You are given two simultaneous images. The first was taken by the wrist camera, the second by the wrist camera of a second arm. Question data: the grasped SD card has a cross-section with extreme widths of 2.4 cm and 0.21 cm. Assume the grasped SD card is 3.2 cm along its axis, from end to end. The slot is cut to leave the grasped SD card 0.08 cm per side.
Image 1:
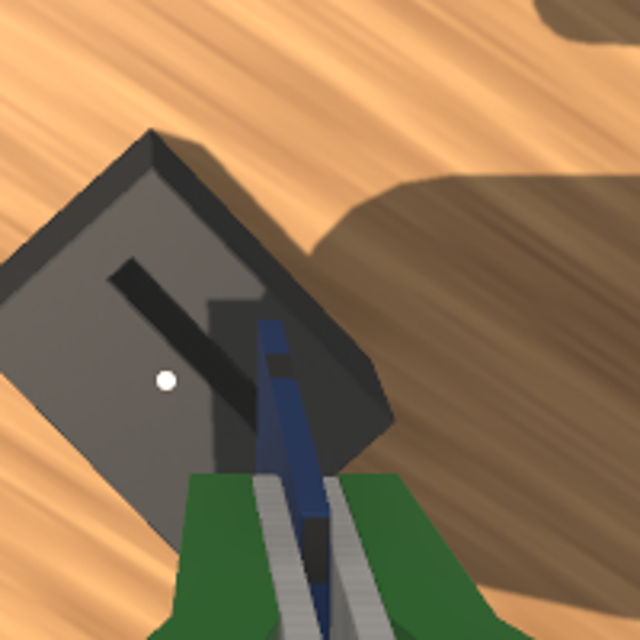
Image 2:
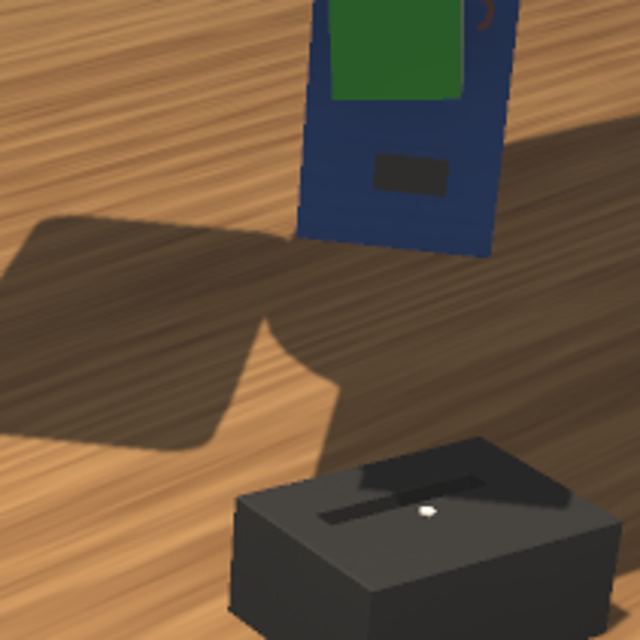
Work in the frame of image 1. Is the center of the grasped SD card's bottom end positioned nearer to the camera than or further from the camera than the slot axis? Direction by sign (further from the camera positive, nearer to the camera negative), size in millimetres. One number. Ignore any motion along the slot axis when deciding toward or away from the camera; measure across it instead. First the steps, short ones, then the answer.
Image 1: leading end at (268, 449), slot at (198, 350)
Image 2: leading end at (393, 245), slot at (403, 497)
Let g be the gap along the axis, d the offset away from image 1's camera, and s the offset to the right in image 1
s ≈ 5.4 mm
In image 1 it looks 8.9 mm out along the axis: 0.4 g + 0.91 d - 0.04 s = 8.9
In image 2 it looks 30.6 mm out along the axis: 0.9 g + 0.04 d + 0.43 s = 30.6
Solving: g = 31.6 mm, d = -3.9 mm
Answer: -3.9

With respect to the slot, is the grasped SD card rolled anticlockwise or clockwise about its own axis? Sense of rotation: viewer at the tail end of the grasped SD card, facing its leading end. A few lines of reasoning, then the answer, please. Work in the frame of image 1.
Across its leading end, its midline runs from (256, 448) to (279, 449)
Matched to the slot, that would run from (259, 456) to (276, 441)
So it's rolled about 43° clockwise
Answer: Clockwise
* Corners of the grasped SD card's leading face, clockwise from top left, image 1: (257, 319), (280, 319), (279, 576), (255, 576)
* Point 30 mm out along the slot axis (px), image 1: (214, 490)
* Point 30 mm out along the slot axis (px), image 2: (426, 274)
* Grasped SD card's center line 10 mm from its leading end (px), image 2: (400, 166)
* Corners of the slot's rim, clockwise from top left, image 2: (314, 512), (471, 472), (489, 483), (331, 524)
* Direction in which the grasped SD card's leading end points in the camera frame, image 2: [-0.06, 0.85, 0.52]
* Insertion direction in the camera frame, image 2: [-0.06, 0.85, 0.52]
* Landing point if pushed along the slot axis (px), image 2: (370, 477)
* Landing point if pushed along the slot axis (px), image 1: (241, 310)

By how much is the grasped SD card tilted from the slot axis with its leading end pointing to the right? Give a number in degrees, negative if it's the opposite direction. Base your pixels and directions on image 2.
0
